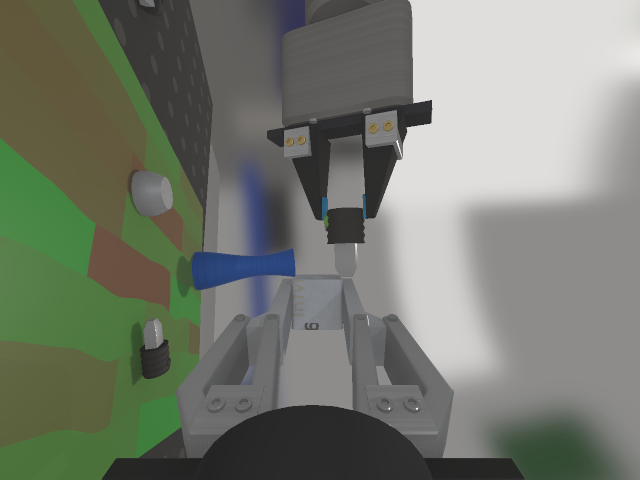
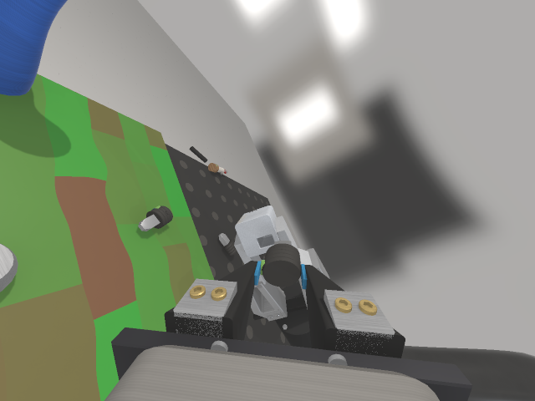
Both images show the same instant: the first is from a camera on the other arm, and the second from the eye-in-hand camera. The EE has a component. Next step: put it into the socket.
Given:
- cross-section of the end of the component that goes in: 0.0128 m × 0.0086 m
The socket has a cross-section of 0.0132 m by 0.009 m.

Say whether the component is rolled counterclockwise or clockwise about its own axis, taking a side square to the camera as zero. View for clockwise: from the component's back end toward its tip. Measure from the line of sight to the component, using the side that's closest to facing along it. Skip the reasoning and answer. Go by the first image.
clockwise

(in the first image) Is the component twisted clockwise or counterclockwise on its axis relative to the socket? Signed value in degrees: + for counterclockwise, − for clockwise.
-15

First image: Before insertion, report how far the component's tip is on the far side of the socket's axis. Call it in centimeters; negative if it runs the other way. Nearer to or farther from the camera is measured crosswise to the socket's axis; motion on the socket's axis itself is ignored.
-0.45

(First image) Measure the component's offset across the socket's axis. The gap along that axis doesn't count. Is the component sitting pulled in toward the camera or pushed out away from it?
Pulled in toward the camera, 4.5 mm.

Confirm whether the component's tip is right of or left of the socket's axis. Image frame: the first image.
right

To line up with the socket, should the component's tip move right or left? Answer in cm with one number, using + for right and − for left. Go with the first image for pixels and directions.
-1.38

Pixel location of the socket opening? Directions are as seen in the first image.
(324, 277)

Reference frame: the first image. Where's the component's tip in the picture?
(346, 276)

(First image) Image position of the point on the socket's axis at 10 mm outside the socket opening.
(324, 262)

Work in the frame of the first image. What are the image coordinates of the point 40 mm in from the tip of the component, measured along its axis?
(345, 212)

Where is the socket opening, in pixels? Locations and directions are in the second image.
(265, 241)

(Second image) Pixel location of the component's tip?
(283, 243)

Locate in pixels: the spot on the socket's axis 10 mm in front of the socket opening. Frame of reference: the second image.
(264, 247)

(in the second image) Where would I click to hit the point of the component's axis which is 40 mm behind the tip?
(281, 271)

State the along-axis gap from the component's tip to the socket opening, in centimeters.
0.12 cm

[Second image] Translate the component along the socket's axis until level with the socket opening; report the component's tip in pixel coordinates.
(283, 242)

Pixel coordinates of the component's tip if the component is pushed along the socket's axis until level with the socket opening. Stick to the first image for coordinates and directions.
(346, 278)
